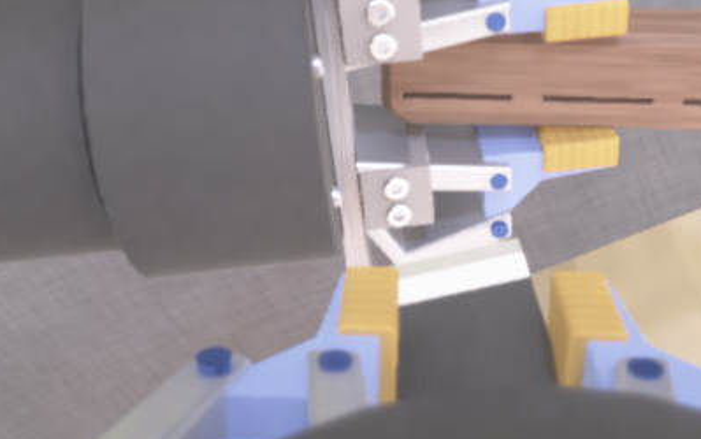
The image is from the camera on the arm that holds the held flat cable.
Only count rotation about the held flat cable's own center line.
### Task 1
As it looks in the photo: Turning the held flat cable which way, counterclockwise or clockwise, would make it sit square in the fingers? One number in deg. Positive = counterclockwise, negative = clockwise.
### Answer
-13

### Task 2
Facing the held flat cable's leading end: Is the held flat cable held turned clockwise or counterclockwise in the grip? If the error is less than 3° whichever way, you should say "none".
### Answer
clockwise
